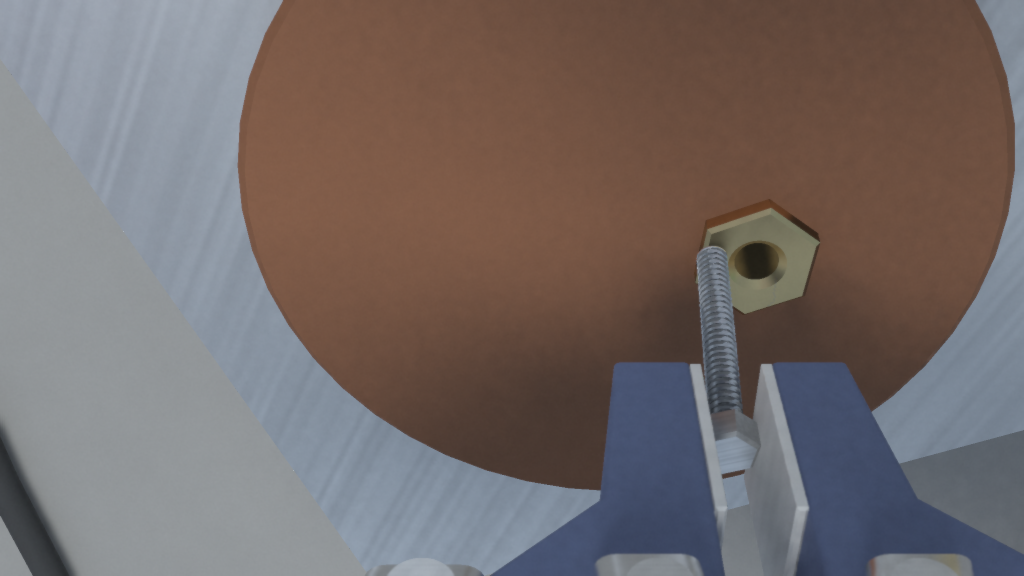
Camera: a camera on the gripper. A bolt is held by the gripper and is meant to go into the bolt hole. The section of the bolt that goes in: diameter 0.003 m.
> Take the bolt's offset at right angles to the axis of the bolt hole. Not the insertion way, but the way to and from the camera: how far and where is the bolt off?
2.0 mm too close to the camera
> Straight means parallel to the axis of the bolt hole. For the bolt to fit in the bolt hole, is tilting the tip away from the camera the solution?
Yes
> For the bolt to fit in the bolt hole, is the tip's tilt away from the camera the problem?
No
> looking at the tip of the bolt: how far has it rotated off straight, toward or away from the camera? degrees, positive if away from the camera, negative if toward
-7.2°
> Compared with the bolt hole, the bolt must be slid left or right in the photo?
Right
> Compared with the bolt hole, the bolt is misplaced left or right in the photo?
Left
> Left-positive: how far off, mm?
4.1 mm
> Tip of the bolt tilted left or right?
Right
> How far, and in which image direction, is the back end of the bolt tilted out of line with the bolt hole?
1.9° to the left
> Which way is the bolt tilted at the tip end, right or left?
Right
